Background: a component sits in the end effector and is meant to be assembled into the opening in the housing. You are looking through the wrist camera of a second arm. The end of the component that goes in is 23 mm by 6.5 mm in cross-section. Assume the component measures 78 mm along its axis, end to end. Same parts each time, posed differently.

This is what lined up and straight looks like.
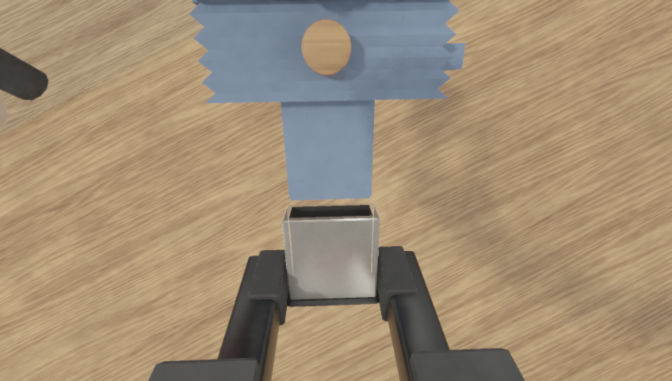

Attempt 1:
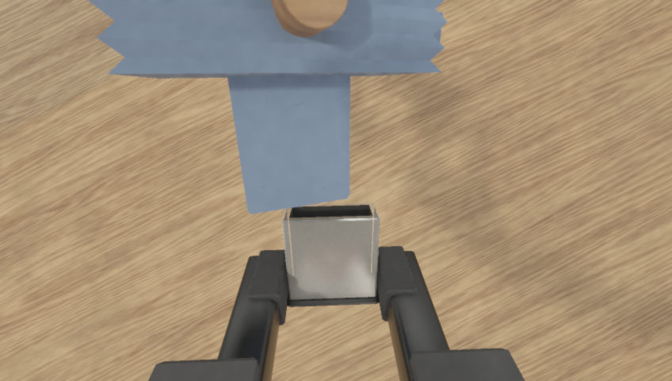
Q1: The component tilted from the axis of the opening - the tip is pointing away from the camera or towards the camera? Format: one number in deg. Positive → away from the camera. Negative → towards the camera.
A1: 0

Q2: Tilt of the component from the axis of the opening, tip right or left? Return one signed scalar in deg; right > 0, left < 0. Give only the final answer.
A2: 0

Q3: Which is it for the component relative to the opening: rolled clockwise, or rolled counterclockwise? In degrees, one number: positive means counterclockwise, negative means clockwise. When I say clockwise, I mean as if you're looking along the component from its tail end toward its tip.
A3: +18
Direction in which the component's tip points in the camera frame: [0.02, 0.93, 0.37]

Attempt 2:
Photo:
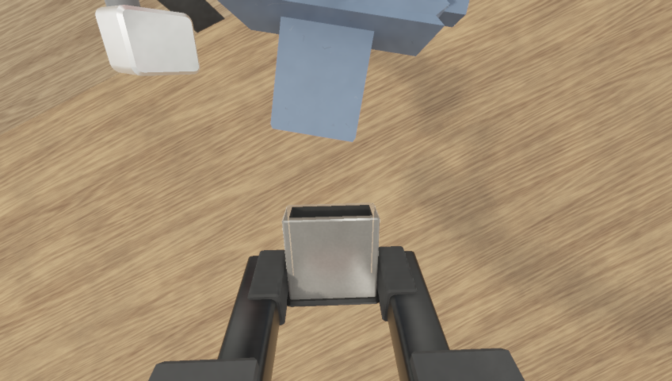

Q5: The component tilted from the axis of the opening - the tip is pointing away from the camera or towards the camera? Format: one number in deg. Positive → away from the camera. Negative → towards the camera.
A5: -6

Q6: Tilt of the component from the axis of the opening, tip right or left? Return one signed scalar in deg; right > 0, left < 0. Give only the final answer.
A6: -10

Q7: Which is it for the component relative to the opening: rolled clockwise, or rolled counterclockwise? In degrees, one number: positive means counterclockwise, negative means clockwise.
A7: -6
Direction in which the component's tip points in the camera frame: [-0.16, 0.95, 0.25]
